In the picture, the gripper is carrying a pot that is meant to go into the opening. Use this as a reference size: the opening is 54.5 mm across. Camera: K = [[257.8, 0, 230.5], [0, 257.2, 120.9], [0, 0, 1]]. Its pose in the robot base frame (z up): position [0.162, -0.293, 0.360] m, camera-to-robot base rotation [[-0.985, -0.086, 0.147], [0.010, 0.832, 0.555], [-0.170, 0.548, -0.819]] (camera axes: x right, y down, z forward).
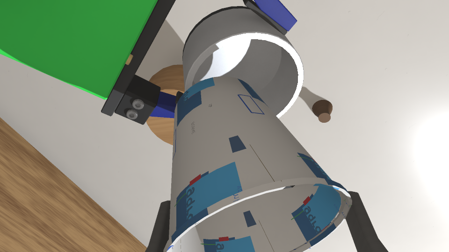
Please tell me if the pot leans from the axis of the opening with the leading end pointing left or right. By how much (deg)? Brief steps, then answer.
Leading end at (217, 112)
50 mm back along its center line: (246, 195)
If it were straight, that would be at (235, 197)
The difference has a component of 11.4 px right
At about 2.62 px/mm, that's 11.4 / 2.62 = 4.4 mm
Its rear end leans asin(4.4 / 50) = 5° that way, so its leading end points left
=> Left, 5°
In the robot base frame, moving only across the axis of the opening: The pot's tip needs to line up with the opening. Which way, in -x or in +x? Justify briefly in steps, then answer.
Move right ≈ 17.2 mm, along [-0.93, -0.23, -0.29]
Move away from the camera ≈ -7.1 mm, along [-0.16, 0.96, -0.23]
x: 17.2 × -0.93 + -7.1 × -0.16 = -14.9 mm
=> -x
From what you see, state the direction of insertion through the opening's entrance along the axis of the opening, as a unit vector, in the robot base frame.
[0.33, -0.17, -0.93]
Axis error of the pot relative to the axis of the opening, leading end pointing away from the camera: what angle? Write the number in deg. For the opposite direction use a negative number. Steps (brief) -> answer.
If it were straight, the pot would be seen about 42° from end-on
It's seen about 43° from end-on
Its rear end leans 43 - 42 = 1° away from the camera, so its leading end points towards the camera
=> -1
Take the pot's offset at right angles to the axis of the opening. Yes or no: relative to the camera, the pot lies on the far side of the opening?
Yes
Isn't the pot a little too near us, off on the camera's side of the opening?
No
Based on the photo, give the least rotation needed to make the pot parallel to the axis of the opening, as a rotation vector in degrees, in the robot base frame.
[0, 5, -1]
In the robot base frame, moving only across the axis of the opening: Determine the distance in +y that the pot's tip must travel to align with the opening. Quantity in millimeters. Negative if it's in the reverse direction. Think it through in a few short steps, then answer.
Move right ≈ 17.2 mm, along [-0.93, -0.23, -0.29]
Move away from the camera ≈ -7.1 mm, along [-0.16, 0.96, -0.23]
y: 17.2 × -0.23 + -7.1 × 0.96 = -10.8 mm
=> -10.8
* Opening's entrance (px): (245, 90)
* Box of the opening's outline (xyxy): [191, 39, 298, 128]
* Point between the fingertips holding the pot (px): (256, 203)
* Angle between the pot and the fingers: 18°
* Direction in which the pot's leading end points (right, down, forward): [-0.26, -0.67, 0.70]
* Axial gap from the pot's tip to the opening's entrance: 2.1 mm
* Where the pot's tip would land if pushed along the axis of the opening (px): (216, 109)
